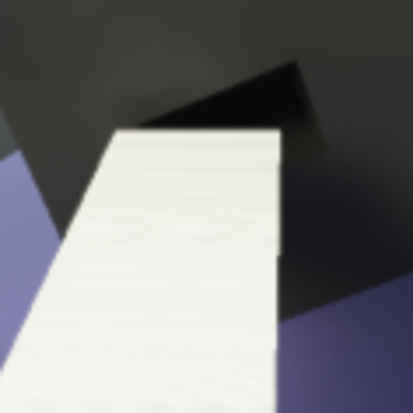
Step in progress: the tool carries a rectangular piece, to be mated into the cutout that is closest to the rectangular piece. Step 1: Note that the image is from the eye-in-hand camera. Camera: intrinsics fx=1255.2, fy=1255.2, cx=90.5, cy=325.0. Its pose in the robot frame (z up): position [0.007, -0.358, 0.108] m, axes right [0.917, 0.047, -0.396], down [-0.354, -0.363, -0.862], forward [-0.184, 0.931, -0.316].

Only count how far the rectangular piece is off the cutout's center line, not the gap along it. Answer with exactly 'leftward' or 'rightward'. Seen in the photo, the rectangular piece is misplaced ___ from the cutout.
leftward
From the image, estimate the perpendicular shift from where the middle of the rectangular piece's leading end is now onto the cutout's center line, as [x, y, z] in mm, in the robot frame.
[6.0, 0.0, -0.2]
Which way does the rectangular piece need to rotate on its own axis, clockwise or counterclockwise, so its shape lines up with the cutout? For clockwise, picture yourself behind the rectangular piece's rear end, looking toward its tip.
Counterclockwise
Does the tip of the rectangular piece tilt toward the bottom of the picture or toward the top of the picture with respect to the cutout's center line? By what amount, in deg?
2 degrees up
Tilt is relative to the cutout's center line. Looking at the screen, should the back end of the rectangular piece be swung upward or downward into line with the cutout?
upward
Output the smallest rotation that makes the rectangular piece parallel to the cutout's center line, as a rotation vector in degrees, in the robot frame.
[0, 0, 6]
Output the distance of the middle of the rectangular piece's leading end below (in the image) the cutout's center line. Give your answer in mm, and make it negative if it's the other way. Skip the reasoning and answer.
2.2
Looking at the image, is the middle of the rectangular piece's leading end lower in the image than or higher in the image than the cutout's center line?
Lower
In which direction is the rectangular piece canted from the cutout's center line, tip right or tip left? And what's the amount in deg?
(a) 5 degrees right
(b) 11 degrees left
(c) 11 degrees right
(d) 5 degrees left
a
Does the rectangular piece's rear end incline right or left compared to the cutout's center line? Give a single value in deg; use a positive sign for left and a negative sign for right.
5
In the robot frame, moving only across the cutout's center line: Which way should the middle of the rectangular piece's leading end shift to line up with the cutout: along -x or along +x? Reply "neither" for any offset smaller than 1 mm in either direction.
+x
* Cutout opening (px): (233,137)
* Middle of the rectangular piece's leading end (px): (197,173)
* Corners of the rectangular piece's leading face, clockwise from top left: (116,131), (279,130), (277,216), (118,214)
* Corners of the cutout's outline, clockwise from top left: (137,124), (295,59), (329,150), (174,211)
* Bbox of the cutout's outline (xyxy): [137, 59, 329, 211]
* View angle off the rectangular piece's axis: 17 degrees
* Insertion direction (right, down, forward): [0.05, -0.36, 0.93]
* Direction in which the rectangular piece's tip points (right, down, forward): [0.14, -0.40, 0.91]
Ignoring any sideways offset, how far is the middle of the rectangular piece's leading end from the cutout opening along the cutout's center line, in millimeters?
Unclear from nearly end-on: roughly 3 to 23 mm. A side view would settle it.
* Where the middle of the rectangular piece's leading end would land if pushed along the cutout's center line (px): (194,152)
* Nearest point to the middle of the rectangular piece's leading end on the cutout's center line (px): (239,158)
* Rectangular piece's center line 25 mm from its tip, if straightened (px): (204,226)
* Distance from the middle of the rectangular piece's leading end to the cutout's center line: 6.0 mm
